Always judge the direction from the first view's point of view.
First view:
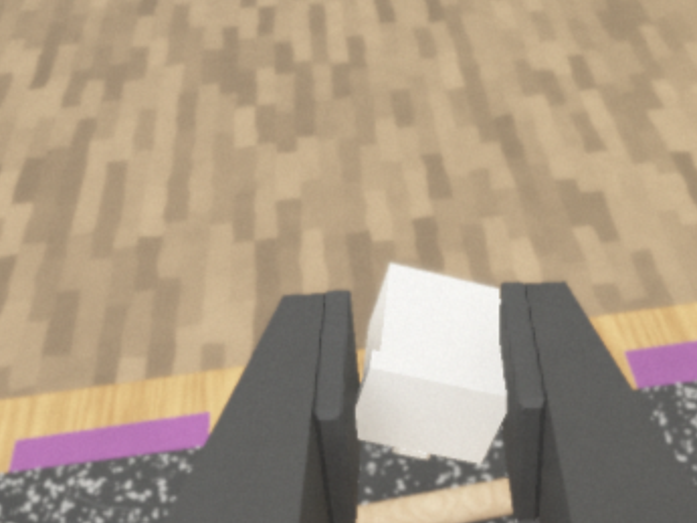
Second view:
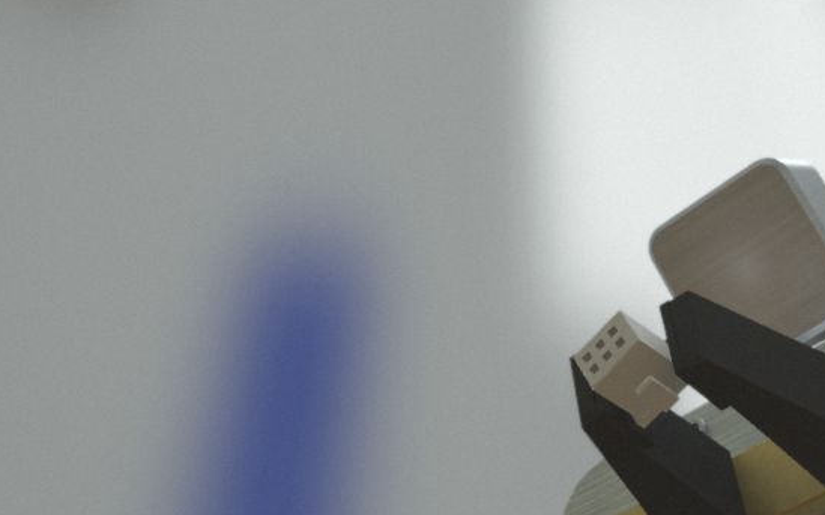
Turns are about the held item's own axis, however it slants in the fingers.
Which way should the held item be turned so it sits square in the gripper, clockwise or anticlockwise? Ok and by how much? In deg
Anticlockwise, 18 degrees
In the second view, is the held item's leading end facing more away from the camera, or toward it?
Toward
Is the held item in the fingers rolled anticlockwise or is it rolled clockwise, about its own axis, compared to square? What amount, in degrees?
Clockwise, 18 degrees
